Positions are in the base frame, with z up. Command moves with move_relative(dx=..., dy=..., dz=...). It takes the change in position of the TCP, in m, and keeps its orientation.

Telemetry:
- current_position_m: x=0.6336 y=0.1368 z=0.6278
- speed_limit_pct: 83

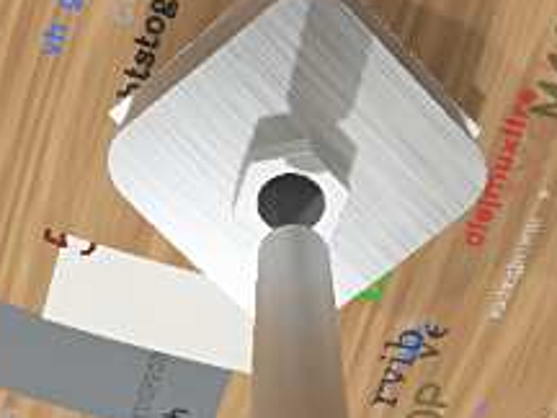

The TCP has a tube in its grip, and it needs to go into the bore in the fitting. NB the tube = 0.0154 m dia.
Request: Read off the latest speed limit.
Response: 83%
